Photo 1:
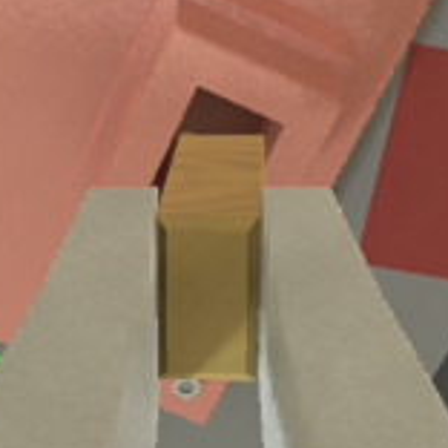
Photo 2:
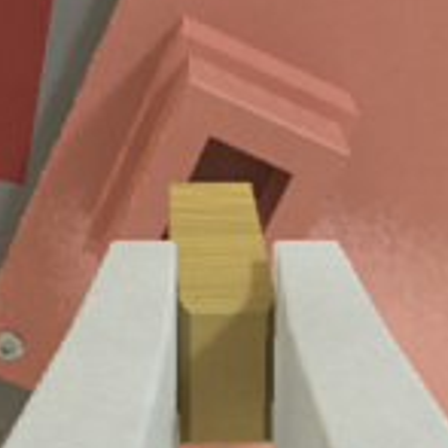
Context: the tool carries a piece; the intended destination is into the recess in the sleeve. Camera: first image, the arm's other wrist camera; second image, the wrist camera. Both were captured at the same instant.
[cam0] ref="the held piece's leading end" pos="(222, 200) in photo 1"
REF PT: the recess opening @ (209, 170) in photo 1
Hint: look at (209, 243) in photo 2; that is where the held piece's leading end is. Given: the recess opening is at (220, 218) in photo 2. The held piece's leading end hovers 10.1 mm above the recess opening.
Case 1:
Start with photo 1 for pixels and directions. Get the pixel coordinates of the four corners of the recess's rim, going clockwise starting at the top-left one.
(197, 85), (285, 125), (220, 251), (135, 214)
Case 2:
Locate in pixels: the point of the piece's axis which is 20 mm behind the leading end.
(214, 255)
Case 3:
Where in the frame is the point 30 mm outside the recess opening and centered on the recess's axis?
(208, 272)
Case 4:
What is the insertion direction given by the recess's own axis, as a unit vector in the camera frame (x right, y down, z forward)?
[0.00, -0.43, 0.90]
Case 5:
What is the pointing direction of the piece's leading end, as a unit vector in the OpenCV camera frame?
[0.05, -0.35, 0.94]
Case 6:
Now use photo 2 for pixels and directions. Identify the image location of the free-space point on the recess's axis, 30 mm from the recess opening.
(224, 299)
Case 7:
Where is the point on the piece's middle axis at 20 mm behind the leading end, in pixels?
(219, 316)
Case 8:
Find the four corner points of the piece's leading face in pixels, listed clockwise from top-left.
(178, 188), (240, 187), (239, 296), (178, 297)
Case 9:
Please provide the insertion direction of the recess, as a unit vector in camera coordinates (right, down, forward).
[0.00, -0.36, 0.93]
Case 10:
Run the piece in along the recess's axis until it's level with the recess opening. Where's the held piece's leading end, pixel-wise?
(208, 219)
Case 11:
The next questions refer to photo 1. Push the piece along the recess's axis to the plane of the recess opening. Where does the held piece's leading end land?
(221, 170)
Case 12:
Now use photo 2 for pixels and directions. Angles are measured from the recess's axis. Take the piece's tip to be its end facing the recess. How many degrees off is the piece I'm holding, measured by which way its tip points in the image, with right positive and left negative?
-2°
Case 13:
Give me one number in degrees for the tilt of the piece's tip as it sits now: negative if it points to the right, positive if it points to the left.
+2°
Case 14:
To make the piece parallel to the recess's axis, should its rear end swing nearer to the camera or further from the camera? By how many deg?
5° nearer
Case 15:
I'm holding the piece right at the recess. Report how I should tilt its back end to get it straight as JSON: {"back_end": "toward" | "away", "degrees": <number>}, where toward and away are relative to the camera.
{"back_end": "toward", "degrees": 5}
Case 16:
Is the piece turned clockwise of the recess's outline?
No.
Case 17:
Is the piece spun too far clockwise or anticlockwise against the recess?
anticlockwise
